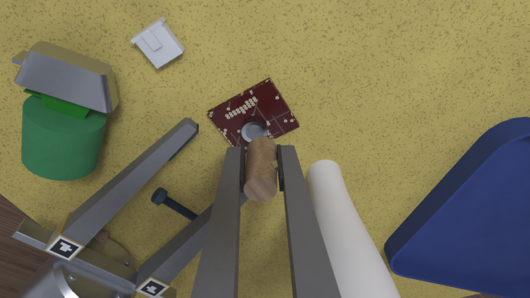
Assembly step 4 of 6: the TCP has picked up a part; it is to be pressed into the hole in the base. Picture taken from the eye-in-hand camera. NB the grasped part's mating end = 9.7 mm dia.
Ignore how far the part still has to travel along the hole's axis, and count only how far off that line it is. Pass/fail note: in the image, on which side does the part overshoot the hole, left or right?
Right
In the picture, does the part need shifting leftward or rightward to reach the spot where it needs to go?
It needs shifting leftward.
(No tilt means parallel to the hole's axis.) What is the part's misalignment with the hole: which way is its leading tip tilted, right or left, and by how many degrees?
Right, 3 degrees
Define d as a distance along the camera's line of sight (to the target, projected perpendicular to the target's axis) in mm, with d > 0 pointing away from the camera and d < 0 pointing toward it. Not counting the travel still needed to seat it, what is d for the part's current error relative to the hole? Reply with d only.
2.4
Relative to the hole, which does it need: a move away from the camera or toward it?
toward
